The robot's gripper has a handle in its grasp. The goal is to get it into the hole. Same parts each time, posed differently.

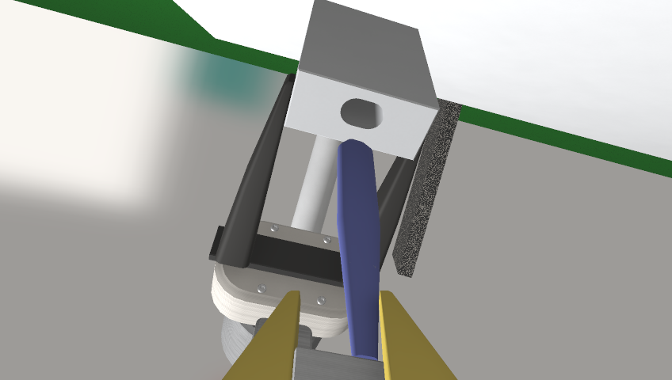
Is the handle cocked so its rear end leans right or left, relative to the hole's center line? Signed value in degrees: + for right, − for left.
1.9
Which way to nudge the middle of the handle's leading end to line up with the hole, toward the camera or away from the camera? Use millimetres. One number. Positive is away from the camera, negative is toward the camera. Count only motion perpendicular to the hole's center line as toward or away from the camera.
-1.2
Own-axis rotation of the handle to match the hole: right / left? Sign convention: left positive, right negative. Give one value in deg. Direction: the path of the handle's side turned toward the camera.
2.6
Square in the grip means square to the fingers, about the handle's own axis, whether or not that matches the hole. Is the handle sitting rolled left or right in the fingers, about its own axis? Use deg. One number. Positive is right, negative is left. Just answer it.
19.0
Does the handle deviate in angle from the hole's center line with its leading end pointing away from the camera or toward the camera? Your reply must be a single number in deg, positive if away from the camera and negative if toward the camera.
0.2
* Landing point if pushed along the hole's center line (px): [355, 117]

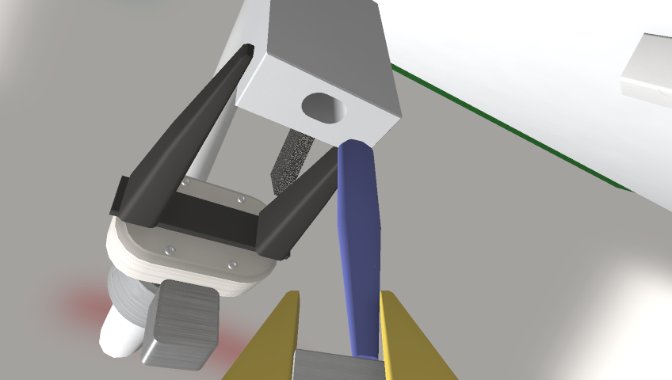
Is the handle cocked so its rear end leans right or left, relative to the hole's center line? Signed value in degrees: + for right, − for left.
-2.6
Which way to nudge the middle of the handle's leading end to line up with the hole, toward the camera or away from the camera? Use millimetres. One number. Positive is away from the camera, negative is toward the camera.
-7.0
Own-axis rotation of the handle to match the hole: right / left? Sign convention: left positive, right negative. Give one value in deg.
-17.2
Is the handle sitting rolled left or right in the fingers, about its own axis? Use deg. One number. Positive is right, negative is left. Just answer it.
15.4
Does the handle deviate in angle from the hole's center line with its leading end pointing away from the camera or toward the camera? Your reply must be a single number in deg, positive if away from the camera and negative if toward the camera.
11.3
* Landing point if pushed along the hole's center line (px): [352, 121]

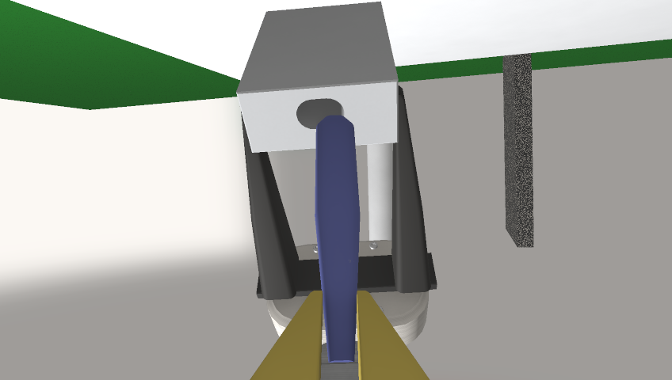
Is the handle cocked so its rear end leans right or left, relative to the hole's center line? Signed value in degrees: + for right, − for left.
1.9
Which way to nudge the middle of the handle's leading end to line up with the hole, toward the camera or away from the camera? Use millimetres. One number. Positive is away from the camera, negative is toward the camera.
2.4
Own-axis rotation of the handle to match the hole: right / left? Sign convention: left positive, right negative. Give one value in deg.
4.9
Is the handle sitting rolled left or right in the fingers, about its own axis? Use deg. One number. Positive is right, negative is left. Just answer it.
0.1
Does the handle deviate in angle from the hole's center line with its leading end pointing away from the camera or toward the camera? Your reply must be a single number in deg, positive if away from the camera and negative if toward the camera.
-9.1
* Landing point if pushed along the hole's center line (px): [335, 108]

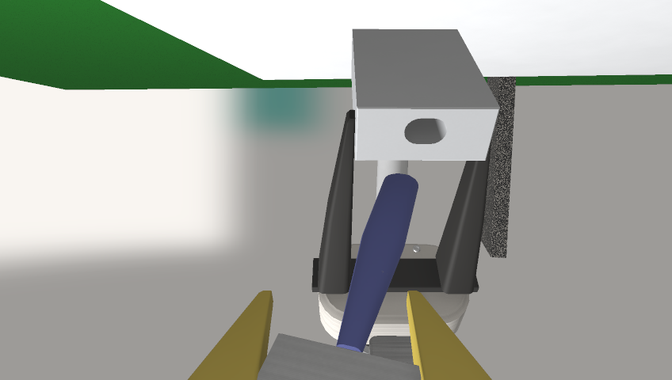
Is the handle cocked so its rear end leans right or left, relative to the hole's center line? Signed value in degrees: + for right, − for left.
-11.4
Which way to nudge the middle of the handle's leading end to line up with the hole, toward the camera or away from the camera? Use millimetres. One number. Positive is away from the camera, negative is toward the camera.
-1.4
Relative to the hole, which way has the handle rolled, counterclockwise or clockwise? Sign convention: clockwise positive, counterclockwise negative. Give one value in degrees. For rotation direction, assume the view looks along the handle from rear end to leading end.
-0.2
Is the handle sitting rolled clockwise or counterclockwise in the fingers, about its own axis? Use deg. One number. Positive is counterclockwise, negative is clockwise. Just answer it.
-1.5
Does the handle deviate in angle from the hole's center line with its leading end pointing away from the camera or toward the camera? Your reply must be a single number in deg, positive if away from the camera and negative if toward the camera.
15.0
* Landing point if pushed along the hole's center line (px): [395, 141]

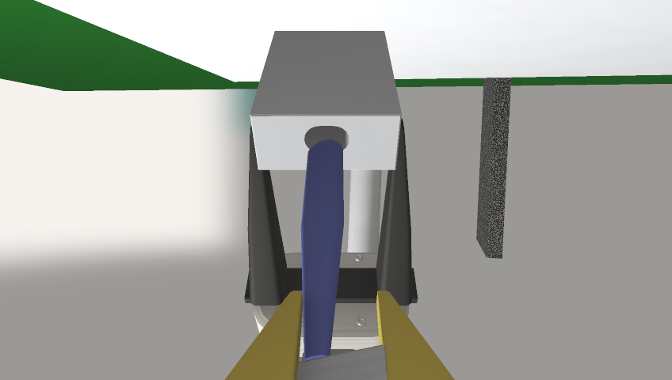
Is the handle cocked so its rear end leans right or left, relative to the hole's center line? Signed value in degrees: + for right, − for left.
0.1
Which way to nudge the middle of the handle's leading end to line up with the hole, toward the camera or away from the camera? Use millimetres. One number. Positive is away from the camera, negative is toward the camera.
4.3
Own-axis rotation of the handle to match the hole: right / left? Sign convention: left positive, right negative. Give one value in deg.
-21.7
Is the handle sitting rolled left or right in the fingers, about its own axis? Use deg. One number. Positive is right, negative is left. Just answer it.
-21.7
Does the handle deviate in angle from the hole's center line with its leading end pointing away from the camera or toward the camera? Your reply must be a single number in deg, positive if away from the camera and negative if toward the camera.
0.1
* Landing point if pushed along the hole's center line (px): [326, 129]

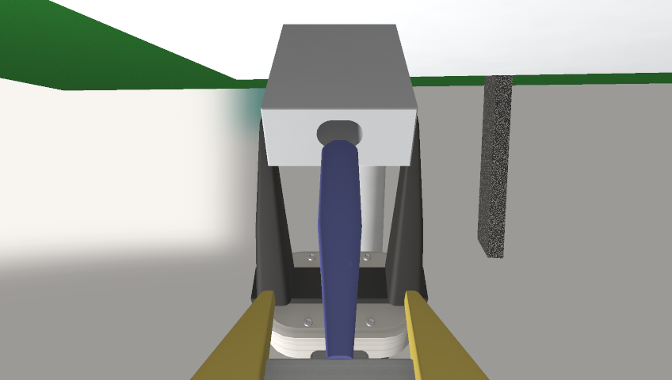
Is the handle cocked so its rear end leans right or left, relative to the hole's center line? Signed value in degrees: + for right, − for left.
0.0
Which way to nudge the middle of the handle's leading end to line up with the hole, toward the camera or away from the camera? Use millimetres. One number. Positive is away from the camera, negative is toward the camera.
0.0
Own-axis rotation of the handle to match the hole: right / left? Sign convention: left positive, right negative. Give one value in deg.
0.0
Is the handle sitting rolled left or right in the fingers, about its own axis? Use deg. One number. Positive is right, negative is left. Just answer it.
0.0
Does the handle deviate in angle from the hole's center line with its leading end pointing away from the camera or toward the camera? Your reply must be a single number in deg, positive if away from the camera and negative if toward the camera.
0.0
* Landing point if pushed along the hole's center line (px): [339, 134]

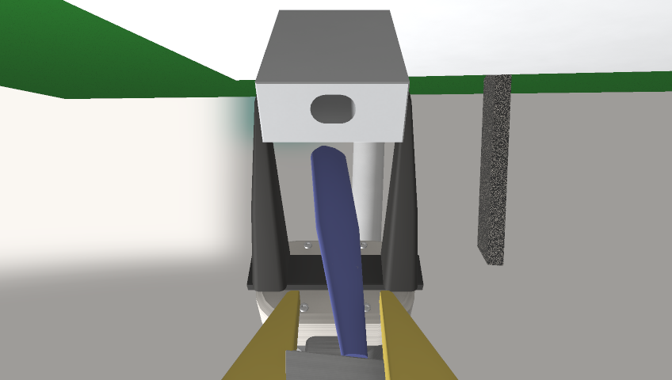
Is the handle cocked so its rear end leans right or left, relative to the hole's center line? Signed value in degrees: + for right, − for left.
5.3
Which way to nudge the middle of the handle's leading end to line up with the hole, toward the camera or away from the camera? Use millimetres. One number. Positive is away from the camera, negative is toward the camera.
-8.3
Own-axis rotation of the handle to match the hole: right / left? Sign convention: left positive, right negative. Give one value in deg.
19.3
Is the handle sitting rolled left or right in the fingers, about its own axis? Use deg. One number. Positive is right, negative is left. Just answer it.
19.3
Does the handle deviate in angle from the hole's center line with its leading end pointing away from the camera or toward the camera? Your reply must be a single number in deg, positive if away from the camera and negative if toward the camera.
1.2
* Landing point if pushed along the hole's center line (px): [328, 129]

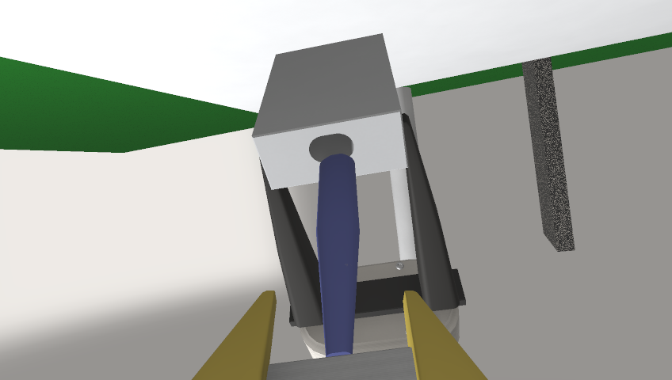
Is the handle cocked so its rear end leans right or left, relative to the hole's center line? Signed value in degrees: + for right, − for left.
0.2
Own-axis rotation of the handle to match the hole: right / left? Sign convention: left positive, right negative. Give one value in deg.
0.2
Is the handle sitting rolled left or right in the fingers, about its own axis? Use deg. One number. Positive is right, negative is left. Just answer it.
-11.0
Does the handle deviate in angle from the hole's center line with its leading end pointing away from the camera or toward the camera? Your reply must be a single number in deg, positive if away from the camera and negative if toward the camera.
2.6
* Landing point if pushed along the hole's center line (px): [337, 148]
